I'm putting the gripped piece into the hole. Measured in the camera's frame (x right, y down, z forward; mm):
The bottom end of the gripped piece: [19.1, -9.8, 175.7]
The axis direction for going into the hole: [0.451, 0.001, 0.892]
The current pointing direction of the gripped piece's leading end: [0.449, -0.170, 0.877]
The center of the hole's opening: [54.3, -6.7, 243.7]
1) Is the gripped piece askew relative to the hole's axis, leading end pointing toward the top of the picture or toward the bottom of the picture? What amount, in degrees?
Up, 10°

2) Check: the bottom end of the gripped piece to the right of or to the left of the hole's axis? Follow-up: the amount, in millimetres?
Left, 1 mm

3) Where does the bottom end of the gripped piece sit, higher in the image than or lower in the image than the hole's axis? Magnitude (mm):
Higher, 3 mm
